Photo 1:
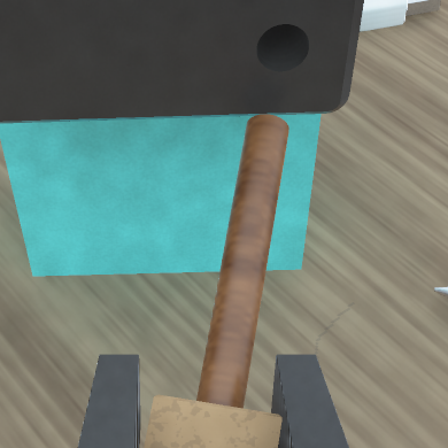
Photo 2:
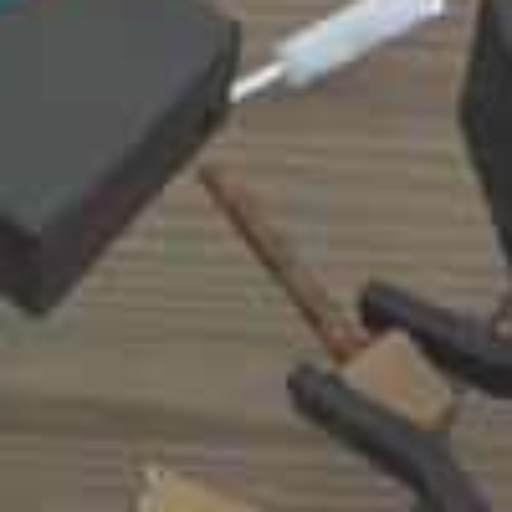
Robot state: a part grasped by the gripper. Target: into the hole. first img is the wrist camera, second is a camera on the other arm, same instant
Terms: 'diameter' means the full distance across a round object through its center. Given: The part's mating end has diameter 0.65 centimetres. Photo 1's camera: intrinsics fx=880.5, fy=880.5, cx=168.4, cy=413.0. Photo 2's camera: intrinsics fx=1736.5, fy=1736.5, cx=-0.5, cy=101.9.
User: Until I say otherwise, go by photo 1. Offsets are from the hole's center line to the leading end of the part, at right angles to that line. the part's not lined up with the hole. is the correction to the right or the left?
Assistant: to the right
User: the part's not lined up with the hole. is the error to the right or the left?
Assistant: to the left
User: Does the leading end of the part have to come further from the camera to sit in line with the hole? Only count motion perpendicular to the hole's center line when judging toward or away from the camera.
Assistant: No
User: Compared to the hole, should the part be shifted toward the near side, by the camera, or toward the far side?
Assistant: Toward the near side, 10.3 mm.
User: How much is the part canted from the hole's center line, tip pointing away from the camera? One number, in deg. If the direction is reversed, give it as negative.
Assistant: -15
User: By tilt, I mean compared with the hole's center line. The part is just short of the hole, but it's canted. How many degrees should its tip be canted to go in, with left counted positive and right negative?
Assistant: +13°
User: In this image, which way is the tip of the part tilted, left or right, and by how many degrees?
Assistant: Right, 13 degrees
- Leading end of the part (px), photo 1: [267, 127]
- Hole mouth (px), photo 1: [282, 48]
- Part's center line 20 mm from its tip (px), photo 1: [247, 245]
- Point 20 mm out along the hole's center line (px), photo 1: [294, 140]
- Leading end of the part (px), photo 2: [208, 165]
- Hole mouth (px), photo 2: [204, 123]
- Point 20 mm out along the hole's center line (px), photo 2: [286, 181]
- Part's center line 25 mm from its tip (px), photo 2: [284, 266]
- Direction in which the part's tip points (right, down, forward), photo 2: [-0.59, -0.79, 0.15]
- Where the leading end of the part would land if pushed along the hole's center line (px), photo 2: [194, 155]
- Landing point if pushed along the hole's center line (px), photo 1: [266, 112]
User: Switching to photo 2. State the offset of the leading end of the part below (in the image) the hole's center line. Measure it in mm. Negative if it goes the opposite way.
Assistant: +6.3
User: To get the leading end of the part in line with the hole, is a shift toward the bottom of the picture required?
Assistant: No
